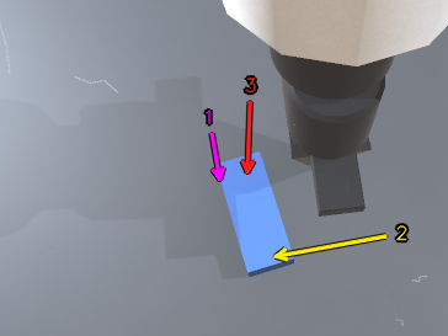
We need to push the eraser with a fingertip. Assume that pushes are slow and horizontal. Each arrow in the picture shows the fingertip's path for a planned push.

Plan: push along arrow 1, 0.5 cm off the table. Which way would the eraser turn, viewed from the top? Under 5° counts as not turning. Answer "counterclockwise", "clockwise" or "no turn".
counterclockwise
